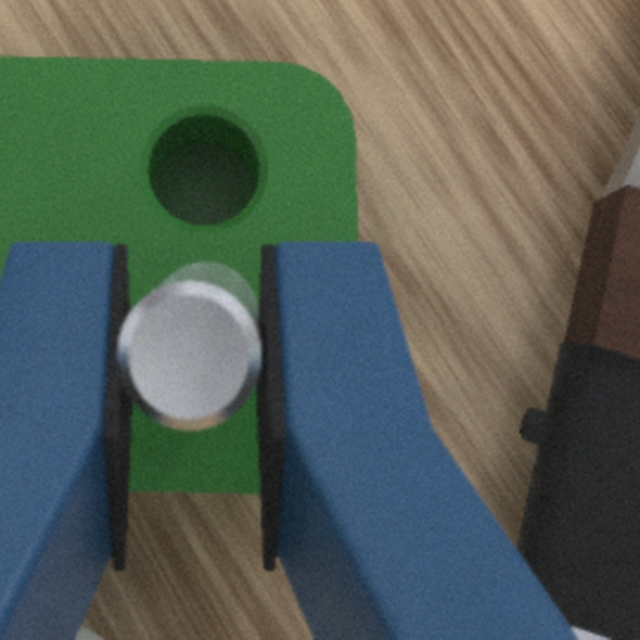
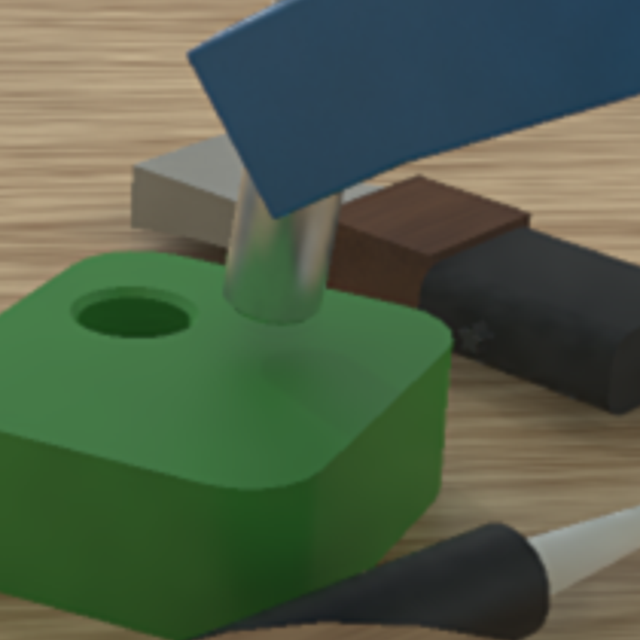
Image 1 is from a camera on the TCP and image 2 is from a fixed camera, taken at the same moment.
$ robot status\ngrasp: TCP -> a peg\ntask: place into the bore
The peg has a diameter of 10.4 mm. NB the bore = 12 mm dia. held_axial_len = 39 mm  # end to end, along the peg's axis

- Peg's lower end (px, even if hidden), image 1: (206, 314)
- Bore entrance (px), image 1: (204, 168)
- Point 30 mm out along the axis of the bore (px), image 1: (206, 107)
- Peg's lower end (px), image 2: (270, 304)
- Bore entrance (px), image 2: (134, 312)
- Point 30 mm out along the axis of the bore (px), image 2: (142, 41)
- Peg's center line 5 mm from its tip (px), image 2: (278, 262)
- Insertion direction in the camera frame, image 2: [-0.05, 0.93, 0.38]
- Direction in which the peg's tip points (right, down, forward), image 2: [-0.16, 0.87, 0.46]
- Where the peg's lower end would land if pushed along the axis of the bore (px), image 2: (268, 341)
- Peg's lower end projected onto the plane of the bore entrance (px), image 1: (205, 317)
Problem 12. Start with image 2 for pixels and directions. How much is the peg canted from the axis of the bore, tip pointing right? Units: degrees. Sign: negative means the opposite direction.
-6
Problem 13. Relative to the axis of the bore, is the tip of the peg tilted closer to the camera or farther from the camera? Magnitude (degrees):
6° farther
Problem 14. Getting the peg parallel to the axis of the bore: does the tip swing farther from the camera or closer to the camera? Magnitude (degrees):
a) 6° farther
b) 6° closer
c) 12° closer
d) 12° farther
b
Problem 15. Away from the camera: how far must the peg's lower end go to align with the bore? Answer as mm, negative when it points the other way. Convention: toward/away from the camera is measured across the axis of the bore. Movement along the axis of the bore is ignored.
+6.2
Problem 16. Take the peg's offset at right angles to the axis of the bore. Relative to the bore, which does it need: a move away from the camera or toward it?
away
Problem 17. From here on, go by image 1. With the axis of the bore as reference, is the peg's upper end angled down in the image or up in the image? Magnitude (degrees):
8° down
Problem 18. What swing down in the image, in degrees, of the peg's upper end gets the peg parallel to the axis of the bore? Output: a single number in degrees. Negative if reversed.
-8
